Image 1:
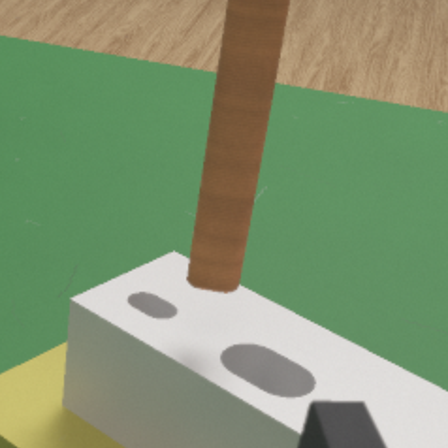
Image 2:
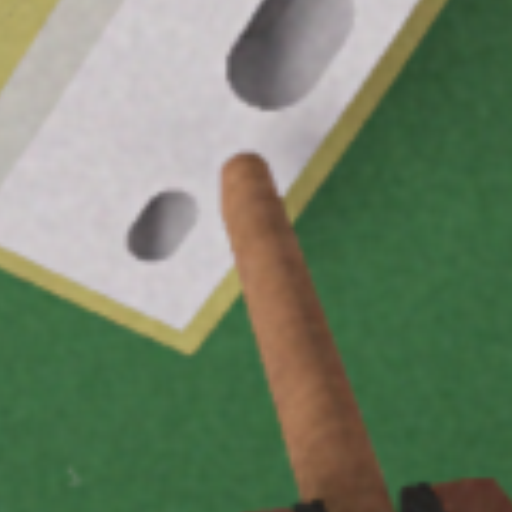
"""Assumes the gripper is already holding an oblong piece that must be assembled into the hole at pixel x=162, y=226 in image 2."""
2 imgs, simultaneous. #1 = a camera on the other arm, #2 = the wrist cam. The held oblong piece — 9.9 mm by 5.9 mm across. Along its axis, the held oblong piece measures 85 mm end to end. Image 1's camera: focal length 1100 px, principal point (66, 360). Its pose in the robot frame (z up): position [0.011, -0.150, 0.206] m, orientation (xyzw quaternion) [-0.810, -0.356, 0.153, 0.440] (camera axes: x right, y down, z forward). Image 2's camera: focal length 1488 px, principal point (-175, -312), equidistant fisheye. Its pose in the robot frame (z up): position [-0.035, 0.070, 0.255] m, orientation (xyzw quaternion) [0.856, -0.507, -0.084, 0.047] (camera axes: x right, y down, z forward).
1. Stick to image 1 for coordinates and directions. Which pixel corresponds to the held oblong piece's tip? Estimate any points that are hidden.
(212, 284)

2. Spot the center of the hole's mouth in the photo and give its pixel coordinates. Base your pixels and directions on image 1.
(152, 305)

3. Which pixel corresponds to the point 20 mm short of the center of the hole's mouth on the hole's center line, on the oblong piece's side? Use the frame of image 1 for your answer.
(163, 217)

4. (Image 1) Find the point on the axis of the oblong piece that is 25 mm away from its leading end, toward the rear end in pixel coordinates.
(232, 162)

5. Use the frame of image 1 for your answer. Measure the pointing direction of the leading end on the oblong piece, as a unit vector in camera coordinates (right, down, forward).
[-0.07, 0.82, 0.57]

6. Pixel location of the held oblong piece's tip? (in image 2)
(243, 186)

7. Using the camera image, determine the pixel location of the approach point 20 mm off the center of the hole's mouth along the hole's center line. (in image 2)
(180, 312)

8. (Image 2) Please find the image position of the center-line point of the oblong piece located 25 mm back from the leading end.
(281, 301)

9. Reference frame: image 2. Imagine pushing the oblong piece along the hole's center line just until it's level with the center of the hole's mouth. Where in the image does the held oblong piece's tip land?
(228, 141)

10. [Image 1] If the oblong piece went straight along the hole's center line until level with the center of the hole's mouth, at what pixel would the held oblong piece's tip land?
(203, 336)

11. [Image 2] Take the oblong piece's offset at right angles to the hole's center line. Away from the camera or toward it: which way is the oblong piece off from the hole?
toward

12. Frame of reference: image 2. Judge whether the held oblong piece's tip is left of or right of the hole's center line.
Right

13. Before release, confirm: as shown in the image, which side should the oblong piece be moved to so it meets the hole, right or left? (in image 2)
Left

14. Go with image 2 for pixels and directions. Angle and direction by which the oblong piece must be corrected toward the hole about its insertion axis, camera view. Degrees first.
33° clockwise
